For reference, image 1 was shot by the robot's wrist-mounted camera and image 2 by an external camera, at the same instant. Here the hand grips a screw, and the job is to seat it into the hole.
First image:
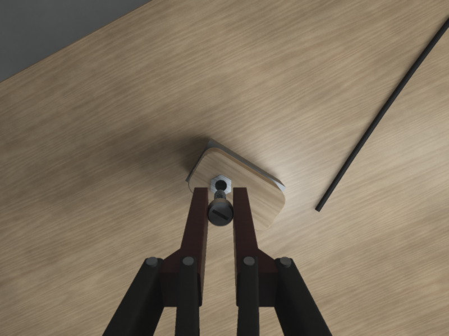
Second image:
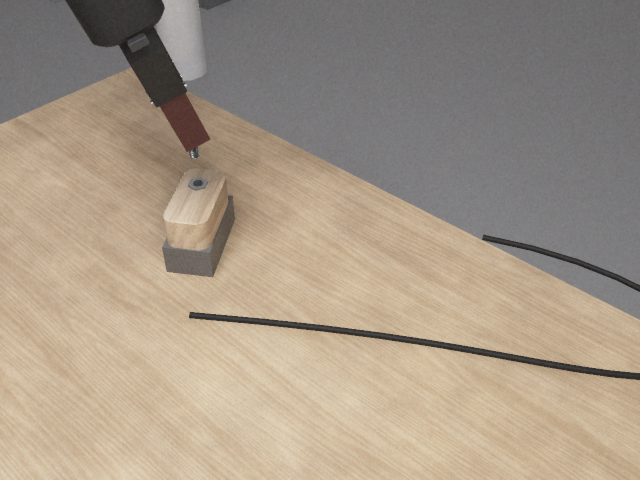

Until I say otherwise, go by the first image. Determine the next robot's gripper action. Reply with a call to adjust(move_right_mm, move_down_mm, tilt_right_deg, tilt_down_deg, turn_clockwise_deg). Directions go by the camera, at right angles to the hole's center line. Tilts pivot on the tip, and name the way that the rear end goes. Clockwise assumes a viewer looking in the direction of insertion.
adjust(0.3, 0.3, -1, -3, 0)

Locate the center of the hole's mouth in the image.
(220, 185)

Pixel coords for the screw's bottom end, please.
(220, 195)

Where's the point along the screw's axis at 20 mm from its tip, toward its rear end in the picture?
(220, 205)

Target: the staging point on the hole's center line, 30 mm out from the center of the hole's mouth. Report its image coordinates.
(220, 196)

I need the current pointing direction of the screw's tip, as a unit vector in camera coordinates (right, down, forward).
[-0.02, -0.23, 0.97]

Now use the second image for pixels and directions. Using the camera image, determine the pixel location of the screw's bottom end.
(194, 156)

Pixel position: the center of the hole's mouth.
(198, 183)

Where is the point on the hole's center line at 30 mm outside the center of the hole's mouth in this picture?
(194, 154)

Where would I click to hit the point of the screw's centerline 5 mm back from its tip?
(193, 151)

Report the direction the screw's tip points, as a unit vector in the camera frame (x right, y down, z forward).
[0.03, 0.72, 0.69]

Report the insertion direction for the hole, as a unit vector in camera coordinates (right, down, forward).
[-0.01, 0.75, 0.66]

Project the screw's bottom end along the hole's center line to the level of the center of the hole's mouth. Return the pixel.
(198, 182)

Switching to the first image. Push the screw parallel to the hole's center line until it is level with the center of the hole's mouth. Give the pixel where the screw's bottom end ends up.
(220, 185)

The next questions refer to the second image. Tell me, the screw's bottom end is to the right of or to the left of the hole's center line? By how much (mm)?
0.2 mm right
